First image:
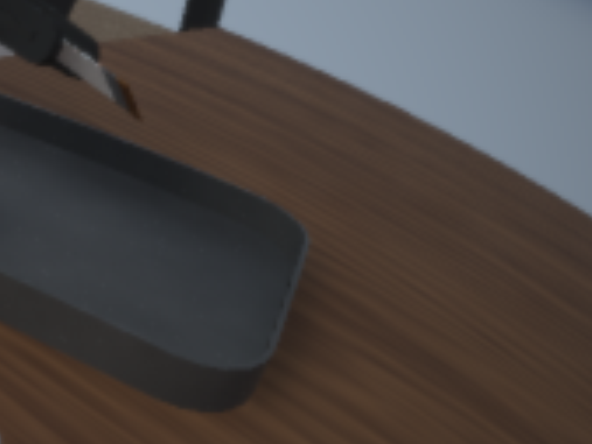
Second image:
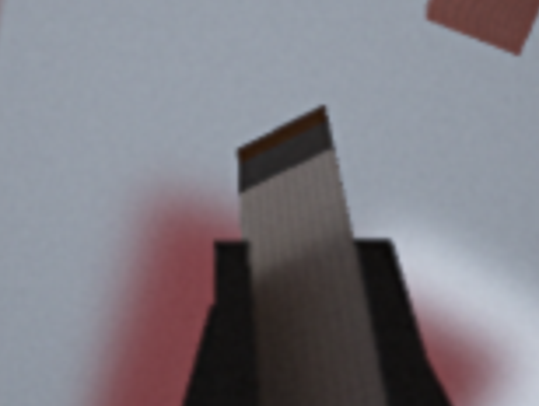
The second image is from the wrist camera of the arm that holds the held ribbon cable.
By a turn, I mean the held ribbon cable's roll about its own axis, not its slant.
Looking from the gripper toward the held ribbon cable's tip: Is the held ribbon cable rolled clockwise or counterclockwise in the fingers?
Counterclockwise
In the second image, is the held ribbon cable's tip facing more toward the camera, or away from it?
Away
